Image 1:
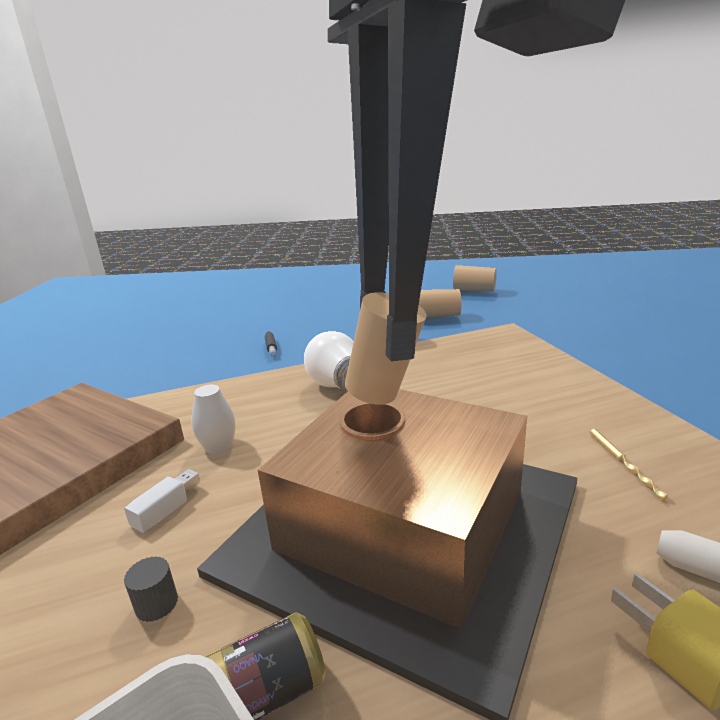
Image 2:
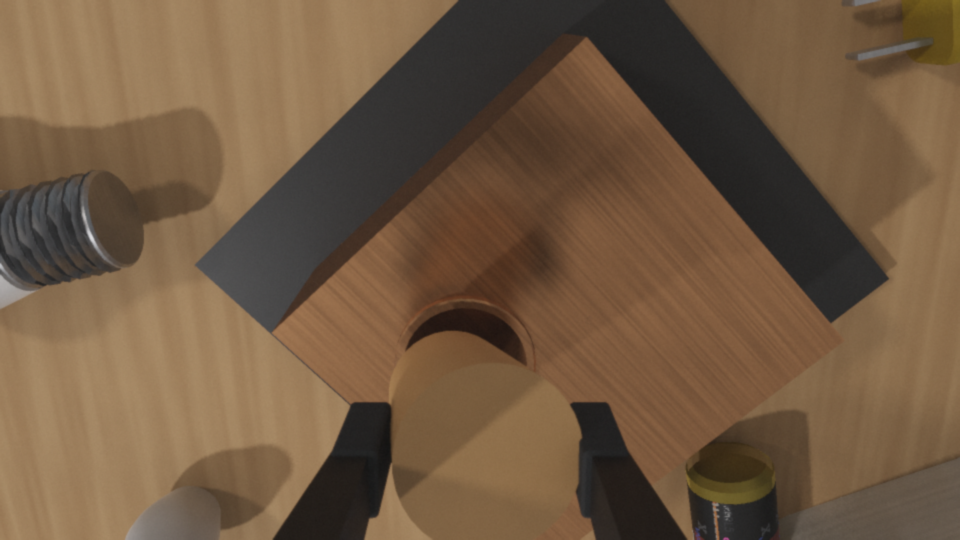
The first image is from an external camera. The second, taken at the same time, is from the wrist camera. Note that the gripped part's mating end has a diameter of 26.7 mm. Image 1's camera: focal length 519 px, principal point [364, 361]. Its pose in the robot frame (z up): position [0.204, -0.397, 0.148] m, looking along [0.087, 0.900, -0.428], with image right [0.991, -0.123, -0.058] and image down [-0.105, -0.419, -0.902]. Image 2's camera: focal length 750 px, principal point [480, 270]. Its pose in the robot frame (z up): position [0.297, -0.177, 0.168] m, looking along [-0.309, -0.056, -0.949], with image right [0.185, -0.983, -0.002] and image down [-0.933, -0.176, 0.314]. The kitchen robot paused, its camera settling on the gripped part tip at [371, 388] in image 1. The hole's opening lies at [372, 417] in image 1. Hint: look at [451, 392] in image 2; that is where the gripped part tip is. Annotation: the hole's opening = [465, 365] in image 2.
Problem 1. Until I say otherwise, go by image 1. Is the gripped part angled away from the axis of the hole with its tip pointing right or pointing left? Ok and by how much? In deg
17° left
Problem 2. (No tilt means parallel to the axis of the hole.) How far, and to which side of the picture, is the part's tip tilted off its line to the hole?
17° to the left
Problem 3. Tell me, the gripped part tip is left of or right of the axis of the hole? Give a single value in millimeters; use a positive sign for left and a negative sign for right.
0
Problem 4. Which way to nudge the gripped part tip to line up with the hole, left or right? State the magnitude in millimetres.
0 mm
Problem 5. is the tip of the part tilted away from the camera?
yes
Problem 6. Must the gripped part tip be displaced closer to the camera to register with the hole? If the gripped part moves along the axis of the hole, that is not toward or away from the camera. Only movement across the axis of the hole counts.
yes
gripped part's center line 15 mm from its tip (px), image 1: [378, 361]
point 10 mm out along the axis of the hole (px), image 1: [371, 399]
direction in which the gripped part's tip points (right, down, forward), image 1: [-0.23, 0.84, 0.49]
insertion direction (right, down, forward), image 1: [0.06, 0.90, 0.43]
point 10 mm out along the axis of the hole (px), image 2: [464, 386]
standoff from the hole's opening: 14 mm
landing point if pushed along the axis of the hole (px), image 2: [453, 361]
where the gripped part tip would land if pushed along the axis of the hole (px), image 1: [372, 414]
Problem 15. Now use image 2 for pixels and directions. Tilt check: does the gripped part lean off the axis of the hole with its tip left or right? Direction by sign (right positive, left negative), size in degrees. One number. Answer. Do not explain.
-9
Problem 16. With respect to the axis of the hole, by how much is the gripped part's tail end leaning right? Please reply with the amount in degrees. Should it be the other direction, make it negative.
9
